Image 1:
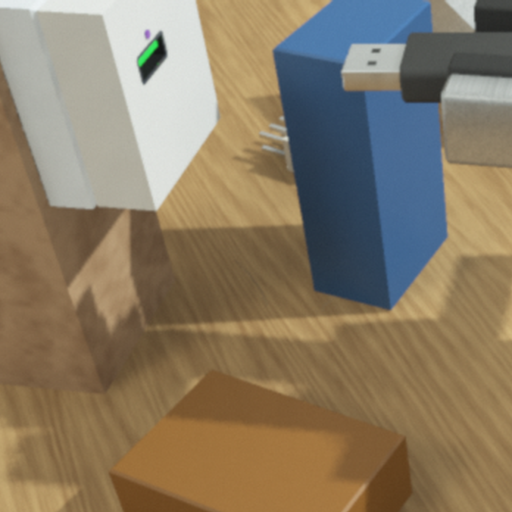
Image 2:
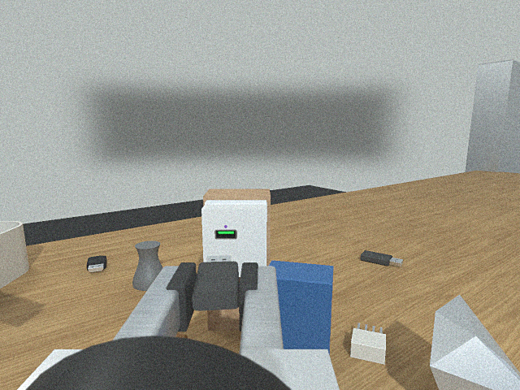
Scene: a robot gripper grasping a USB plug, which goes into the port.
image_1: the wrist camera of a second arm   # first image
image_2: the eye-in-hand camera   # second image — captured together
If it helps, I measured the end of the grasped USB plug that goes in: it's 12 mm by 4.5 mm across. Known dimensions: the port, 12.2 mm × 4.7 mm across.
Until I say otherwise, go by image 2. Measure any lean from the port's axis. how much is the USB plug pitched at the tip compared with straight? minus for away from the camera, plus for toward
-2.9°
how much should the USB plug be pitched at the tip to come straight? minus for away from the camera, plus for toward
+2.9°
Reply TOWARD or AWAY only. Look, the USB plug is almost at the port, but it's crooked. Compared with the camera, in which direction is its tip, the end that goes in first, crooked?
AWAY
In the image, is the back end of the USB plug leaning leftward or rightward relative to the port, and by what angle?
Rightward, 5.0°
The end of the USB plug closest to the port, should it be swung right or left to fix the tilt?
It should be swung right.
